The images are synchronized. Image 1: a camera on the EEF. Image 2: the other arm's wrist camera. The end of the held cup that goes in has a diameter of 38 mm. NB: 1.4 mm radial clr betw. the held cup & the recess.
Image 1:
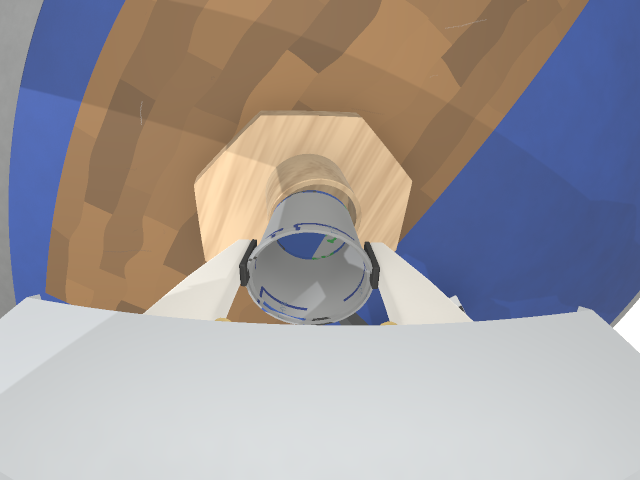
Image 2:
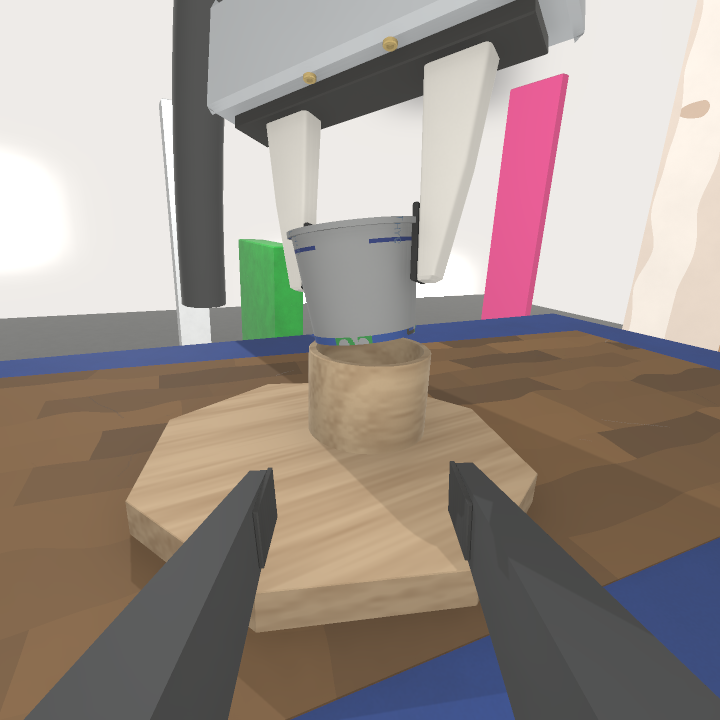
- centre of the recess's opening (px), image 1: x=315, y=222
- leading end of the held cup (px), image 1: x=311, y=226
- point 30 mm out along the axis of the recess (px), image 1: x=327, y=261
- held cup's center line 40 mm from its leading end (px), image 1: x=309, y=283
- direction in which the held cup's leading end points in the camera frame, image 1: [0.00, -0.58, 0.82]
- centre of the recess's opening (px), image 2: x=369, y=347
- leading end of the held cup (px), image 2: x=365, y=335
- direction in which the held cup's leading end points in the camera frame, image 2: [0.10, 0.97, 0.20]
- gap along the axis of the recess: 4 mm
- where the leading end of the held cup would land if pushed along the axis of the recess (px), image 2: x=364, y=345
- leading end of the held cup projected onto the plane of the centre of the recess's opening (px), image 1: x=309, y=221
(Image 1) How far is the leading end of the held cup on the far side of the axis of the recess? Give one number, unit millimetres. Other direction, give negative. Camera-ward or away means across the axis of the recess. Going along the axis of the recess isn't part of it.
-1
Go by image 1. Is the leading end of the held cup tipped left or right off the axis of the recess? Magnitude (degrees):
right, 10°
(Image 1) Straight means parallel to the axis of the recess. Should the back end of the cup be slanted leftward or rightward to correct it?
It should be slanted rightward.
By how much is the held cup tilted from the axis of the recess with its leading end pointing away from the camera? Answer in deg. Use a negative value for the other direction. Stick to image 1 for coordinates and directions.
3
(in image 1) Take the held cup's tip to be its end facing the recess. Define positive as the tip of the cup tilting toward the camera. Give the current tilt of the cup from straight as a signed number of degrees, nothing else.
-3
